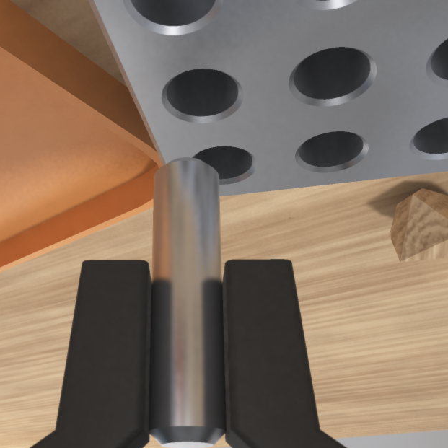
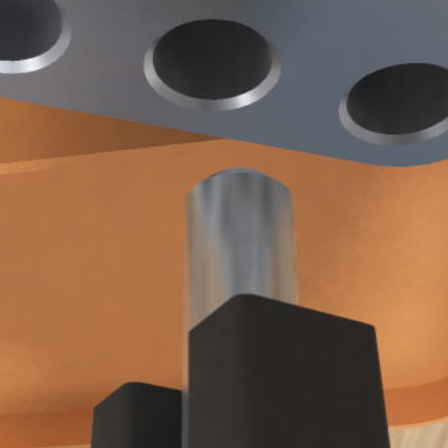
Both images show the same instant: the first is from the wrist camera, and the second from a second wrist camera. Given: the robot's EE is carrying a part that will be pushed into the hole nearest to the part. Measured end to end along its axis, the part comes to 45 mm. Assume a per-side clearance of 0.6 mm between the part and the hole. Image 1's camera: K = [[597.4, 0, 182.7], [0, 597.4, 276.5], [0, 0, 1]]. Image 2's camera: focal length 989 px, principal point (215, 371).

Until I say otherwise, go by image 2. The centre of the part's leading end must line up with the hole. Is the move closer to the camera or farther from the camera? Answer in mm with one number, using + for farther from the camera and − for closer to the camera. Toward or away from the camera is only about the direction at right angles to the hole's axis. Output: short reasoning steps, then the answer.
Image 2: leading end at (239, 188), hole at (212, 68)
Image 1: leading end at (186, 169), hole at (202, 97)
Let g be the gap along the axis, d the offset away from image 2's camera, and s the offset to the right in image 2
s ≈ 2.6 mm
In image 2 it looks 11.6 mm out along the axis: 0.77 g + 0.64 d - 0.01 s = 11.6
In image 1 it looks -2.9 mm across the axis (right is positive): -0.88 d + 0.47 s = -2.9
Solving: g = 11.2 mm, d = 4.7 mm
=> -4.7
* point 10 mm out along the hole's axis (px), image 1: (203, 147)
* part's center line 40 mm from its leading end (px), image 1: (187, 408)
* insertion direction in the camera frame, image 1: [0.00, -0.92, 0.39]
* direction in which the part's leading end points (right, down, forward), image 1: [0.00, -0.92, 0.39]
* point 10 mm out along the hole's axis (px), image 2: (212, 150)
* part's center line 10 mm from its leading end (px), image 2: (240, 275)
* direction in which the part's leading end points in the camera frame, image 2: [0.00, -0.92, 0.39]
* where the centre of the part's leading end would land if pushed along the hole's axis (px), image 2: (238, 97)
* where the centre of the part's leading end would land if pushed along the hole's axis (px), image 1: (186, 114)
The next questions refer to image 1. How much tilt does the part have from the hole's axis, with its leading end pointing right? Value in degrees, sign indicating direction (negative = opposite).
0
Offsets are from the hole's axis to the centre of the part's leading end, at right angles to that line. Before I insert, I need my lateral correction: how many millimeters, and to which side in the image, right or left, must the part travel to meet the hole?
2.8 mm, right
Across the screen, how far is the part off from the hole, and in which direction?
2.8 mm to the left
